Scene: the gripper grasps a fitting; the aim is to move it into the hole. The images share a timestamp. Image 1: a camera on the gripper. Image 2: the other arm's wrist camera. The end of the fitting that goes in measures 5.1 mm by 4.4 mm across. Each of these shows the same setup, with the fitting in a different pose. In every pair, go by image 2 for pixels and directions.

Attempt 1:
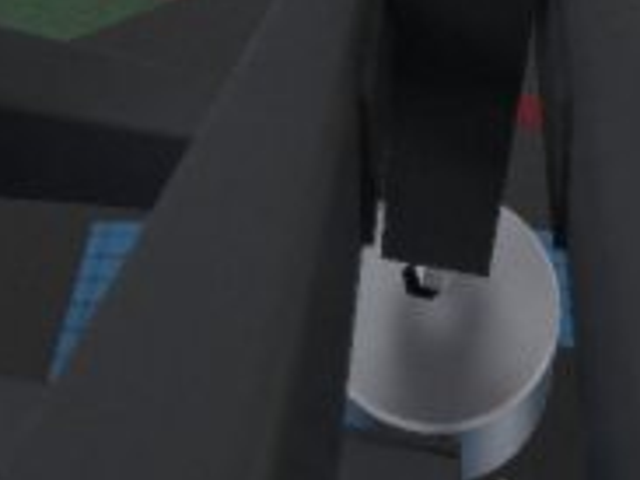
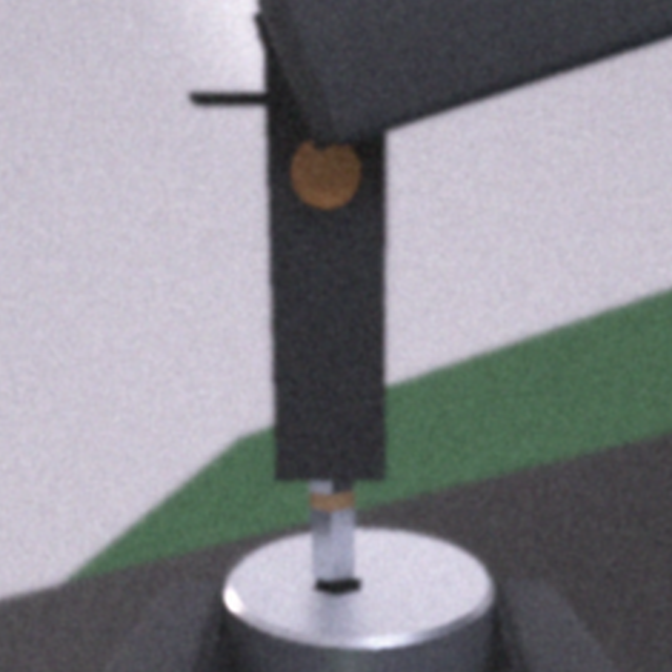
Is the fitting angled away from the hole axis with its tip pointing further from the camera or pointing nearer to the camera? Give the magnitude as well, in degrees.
3° nearer

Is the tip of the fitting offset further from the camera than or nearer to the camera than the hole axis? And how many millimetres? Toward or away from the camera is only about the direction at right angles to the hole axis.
1.3 mm further
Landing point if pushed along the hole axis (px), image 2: (333, 579)
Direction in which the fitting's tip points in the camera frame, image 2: [0.01, 0.96, 0.28]

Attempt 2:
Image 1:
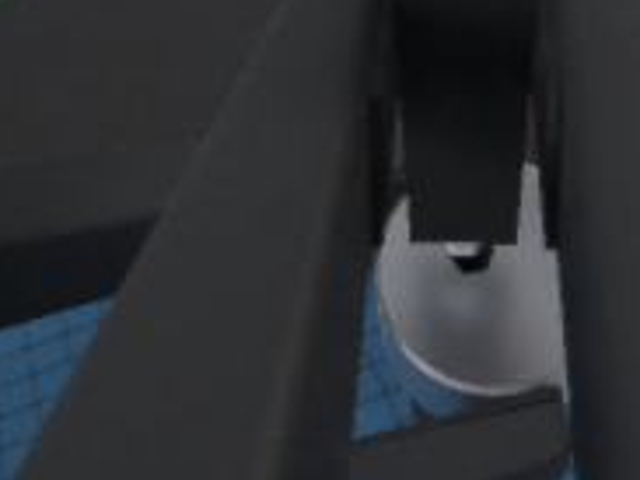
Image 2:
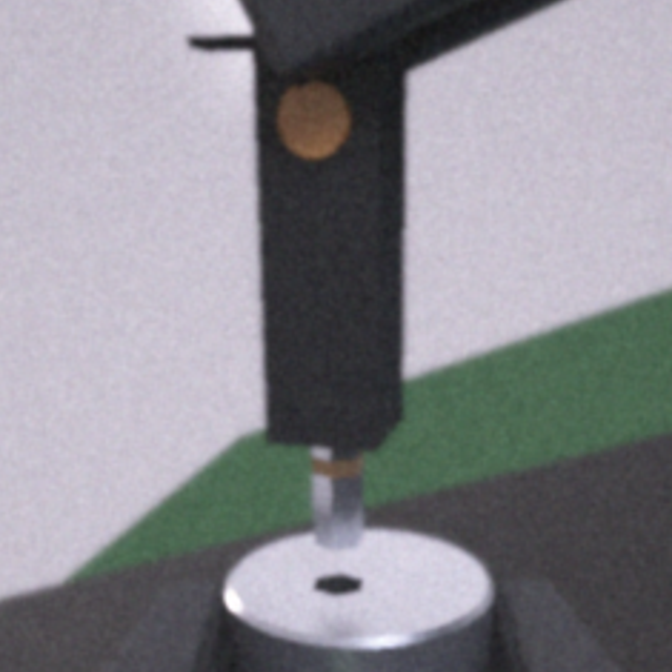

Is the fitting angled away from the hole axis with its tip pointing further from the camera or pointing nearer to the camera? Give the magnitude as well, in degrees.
0°

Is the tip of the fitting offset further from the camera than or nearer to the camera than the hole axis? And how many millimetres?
1.1 mm nearer
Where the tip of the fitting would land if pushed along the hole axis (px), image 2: (339, 589)
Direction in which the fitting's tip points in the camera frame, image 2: [0.01, 0.95, 0.32]

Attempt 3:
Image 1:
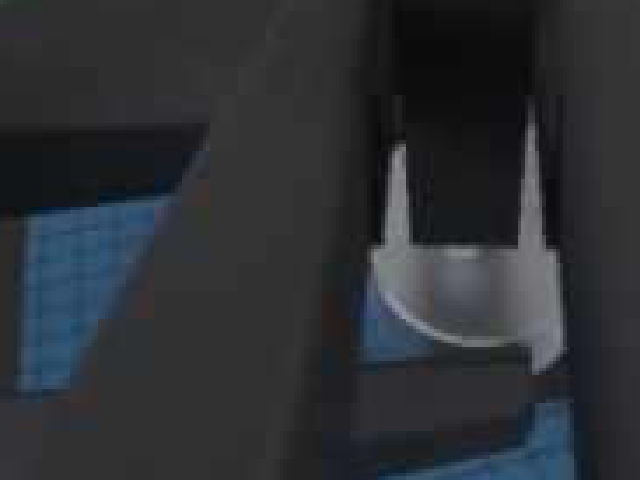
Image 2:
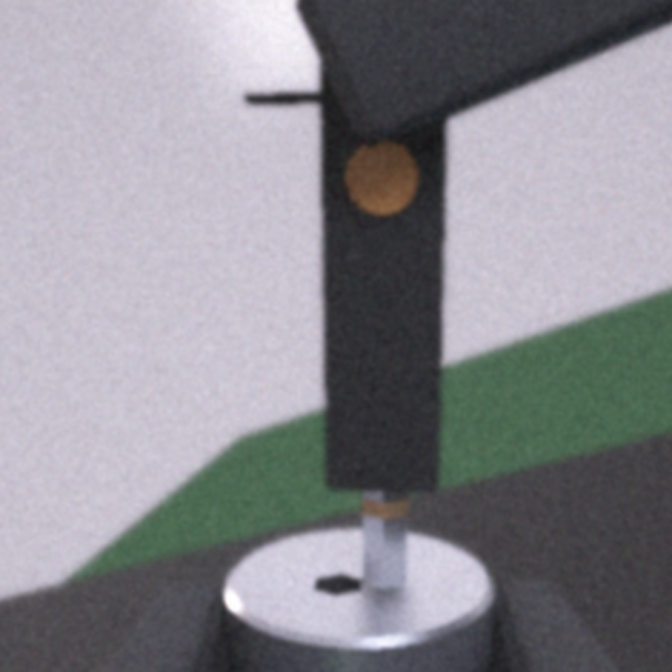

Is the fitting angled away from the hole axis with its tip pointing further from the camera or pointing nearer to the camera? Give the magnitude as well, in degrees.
0°

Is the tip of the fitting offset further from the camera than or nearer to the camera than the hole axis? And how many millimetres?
0.1 mm nearer
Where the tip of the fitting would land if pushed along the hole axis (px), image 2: (385, 585)
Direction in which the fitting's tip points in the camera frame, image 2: [0.01, 0.95, 0.32]

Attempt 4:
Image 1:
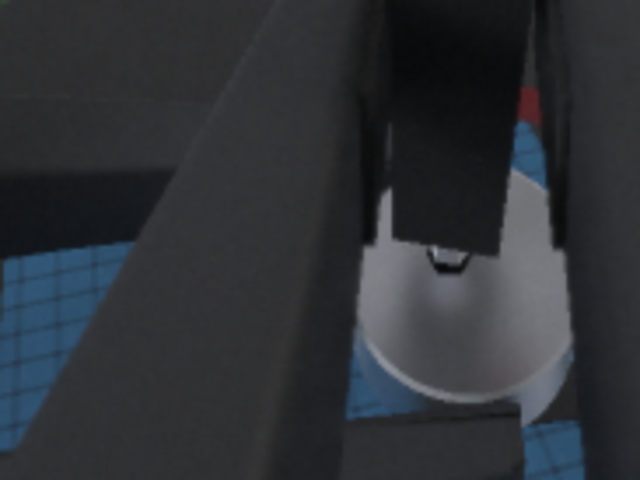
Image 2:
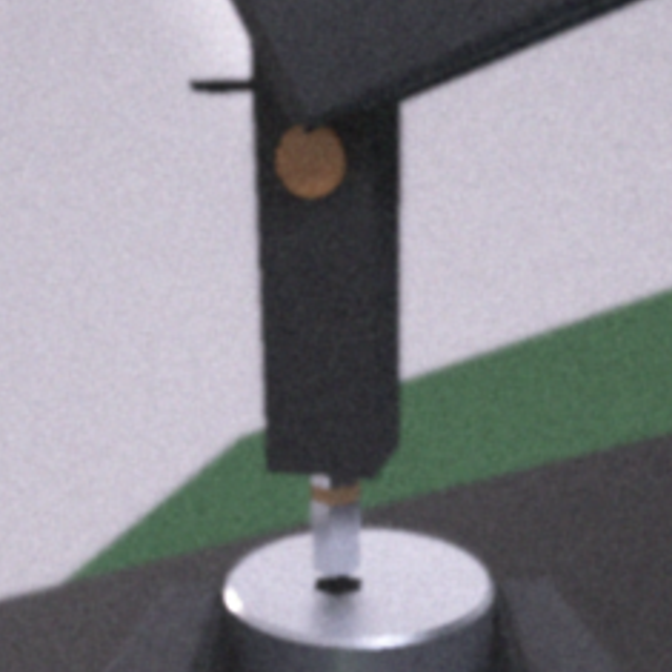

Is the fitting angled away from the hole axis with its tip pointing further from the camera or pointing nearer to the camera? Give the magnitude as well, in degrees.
1° nearer

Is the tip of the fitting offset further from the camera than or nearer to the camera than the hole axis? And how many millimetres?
0.1 mm further
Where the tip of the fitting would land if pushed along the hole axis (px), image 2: (337, 584)
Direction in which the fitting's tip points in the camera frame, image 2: [0.01, 0.95, 0.31]

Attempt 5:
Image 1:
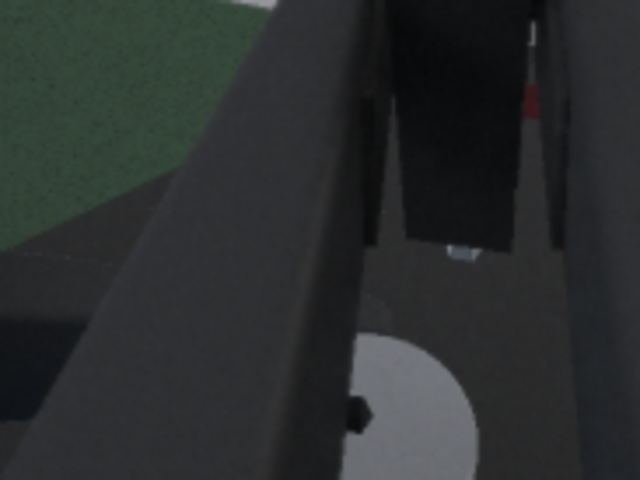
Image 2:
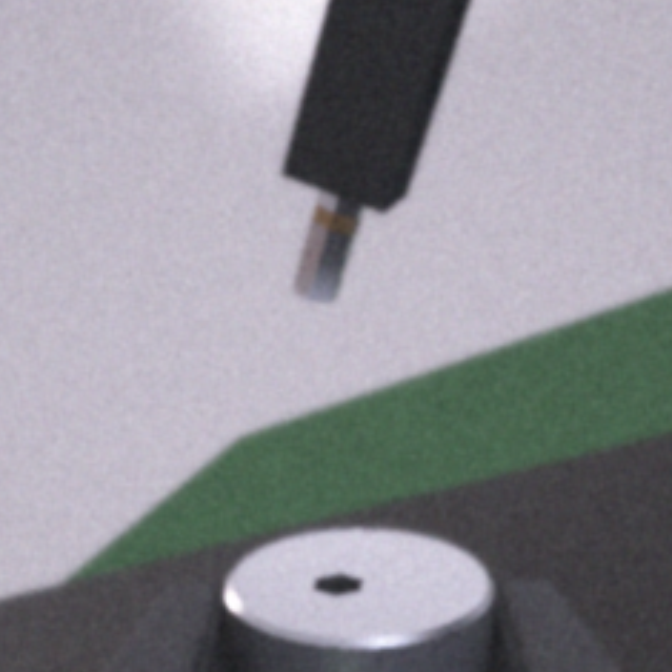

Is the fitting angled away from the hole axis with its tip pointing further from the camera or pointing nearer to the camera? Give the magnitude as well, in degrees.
10° further

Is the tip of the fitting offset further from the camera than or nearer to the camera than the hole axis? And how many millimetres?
10.8 mm further
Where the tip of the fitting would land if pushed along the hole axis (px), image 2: (318, 544)
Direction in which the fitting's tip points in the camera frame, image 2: [-0.29, 0.84, 0.46]

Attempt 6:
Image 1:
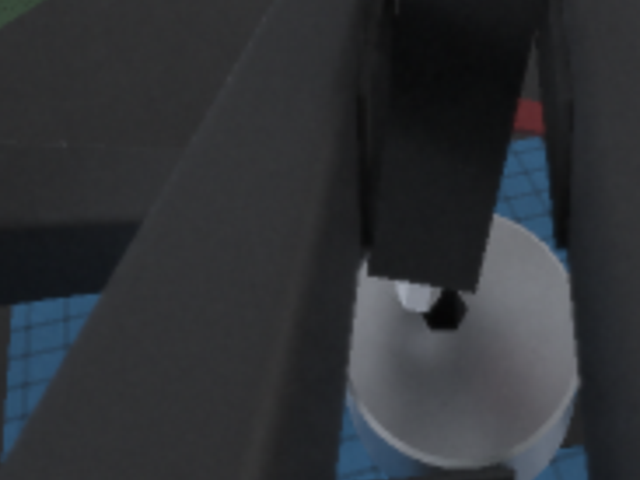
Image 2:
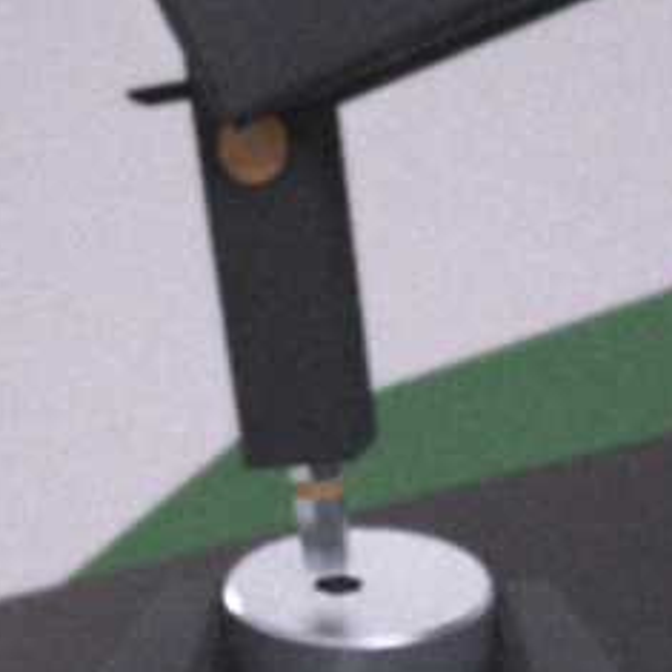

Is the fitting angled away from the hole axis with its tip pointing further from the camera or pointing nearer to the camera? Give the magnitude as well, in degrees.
7° nearer

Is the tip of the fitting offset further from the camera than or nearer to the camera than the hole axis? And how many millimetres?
2.8 mm nearer
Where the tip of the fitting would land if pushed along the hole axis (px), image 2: (329, 596)
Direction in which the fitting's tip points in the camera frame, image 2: [0.12, 0.97, 0.21]
